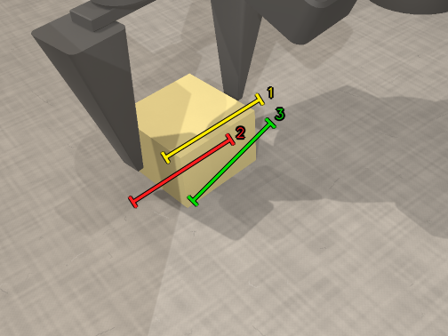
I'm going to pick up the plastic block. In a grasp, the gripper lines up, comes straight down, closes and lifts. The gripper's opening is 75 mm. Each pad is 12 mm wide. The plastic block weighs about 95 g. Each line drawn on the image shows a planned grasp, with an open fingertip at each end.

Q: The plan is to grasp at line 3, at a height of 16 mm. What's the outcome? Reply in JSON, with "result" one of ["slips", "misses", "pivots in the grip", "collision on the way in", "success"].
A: {"result": "slips"}
